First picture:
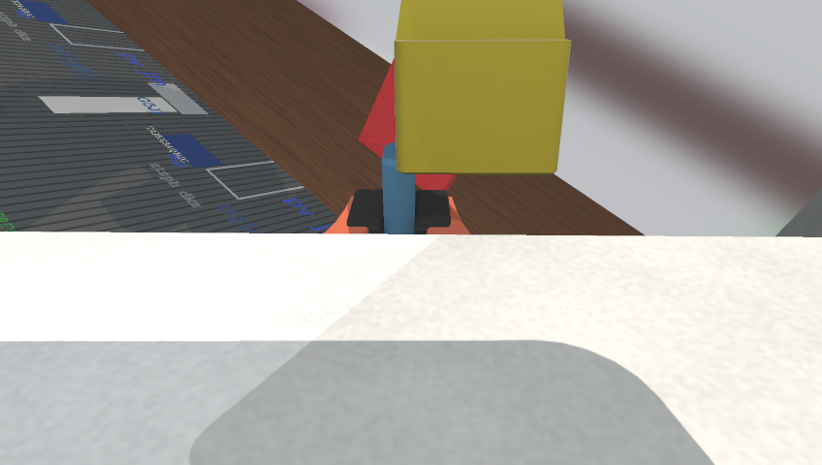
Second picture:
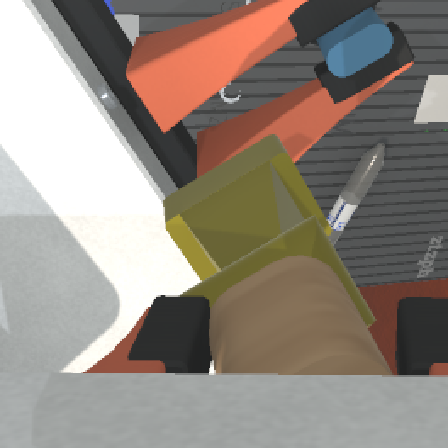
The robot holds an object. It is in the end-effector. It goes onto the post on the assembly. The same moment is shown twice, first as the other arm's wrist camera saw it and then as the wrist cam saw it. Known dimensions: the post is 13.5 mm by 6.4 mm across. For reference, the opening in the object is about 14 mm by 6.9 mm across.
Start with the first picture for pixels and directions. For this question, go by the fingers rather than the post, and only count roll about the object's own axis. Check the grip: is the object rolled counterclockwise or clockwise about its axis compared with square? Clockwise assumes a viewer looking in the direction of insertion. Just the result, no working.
Counterclockwise
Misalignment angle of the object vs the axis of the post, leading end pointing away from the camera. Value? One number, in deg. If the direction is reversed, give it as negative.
-7
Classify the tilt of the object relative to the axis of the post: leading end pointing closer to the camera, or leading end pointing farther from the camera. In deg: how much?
Closer, 7°
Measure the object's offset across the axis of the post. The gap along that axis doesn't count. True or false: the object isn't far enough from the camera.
True
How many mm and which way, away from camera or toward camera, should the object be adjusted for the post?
33 mm away from the camera.
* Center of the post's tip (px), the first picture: (398, 153)
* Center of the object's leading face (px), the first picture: (468, 147)
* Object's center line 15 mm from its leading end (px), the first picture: (473, 24)
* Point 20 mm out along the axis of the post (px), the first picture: (397, 49)
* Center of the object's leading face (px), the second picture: (241, 205)
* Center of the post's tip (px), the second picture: (359, 50)
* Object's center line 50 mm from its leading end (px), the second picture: (280, 313)
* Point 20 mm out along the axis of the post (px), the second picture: (374, 76)
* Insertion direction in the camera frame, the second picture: [-0.09, -0.50, 0.86]
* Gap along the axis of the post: 14 mm
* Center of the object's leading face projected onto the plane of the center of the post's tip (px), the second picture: (240, 180)
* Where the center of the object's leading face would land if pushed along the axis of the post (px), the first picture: (463, 237)
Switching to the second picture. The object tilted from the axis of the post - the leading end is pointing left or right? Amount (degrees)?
Left, 6°
